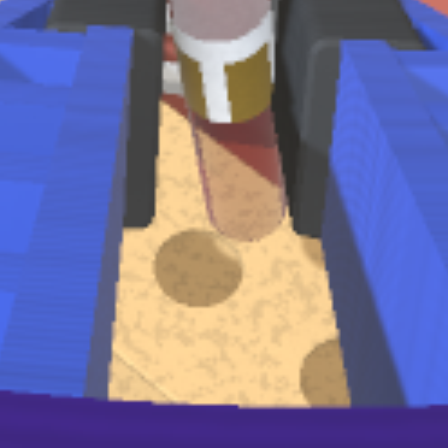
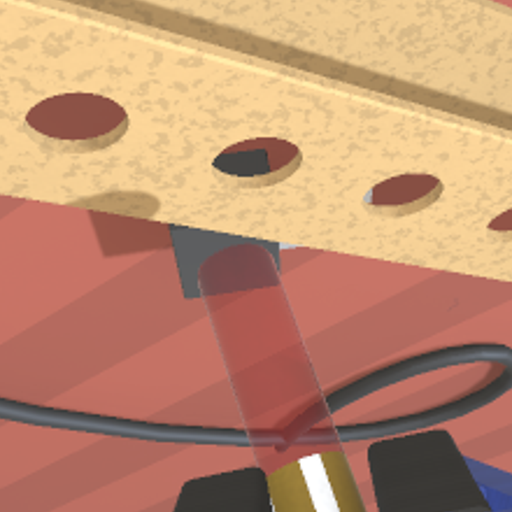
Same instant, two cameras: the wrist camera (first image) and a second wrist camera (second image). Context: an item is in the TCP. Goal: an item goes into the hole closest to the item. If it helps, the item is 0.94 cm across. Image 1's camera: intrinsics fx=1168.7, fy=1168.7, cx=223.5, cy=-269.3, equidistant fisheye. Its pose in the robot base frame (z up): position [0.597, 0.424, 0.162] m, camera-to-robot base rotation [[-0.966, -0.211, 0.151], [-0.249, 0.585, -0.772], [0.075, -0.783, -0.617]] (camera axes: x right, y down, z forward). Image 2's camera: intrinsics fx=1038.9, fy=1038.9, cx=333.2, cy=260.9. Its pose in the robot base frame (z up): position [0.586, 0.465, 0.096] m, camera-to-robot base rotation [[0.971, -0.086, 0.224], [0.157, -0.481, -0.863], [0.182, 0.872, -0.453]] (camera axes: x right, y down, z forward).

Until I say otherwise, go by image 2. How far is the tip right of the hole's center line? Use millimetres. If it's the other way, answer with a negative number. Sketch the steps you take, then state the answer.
Tip at [233, 263], hole at [257, 164]
Gap along the axis ≈ 11.6 mm
Pushed straight in, it lands at [220, 182]
Its miss has a component of 39.3 px left
Scale that way ≈ 8.1 px/mm
Offset = 39.3 / 8.1 = 4.9 mm
So: -4.9

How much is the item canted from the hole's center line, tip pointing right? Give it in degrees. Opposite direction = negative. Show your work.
Tip at [233, 263]
30 mm back along its center line: [314, 497]
If it were straight, that would be at [272, 509]
The difference has a component of 43.4 px right
At about 9.39 px/mm, that's 43.4 / 9.39 = 4.6 mm
Its rear end leans asin(4.6 / 30) = 9° that way, so its tip points left
So: -9

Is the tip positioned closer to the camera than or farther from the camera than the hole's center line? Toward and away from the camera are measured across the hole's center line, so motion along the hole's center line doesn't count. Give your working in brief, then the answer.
Image 2: tip at [233, 263], hole at [257, 164]
Image 1: tip at [247, 210], hole at [198, 267]
Let g be the gap along the axis, d the offset away from image 2's camera, and s the offset to the right in image 2
s ≈ -4.8 mm
In image 2 it looks 11.2 mm out along the axis: 0.84 g + 0.54 d + 0.01 s = 11.2
In image 1 it looks 7.6 mm out along the axis: 0.43 g + 0.9 d - 0.02 s = 7.6
Solving: g = 11.6 mm, d = 2.8 mm
So: Farther
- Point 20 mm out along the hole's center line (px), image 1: [208, 192]
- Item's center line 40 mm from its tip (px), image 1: [219, 3]
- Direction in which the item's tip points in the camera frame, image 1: [0.08, 0.79, 0.61]
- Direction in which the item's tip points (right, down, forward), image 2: [-0.33, -0.83, 0.44]
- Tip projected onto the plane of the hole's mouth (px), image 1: [238, 252]
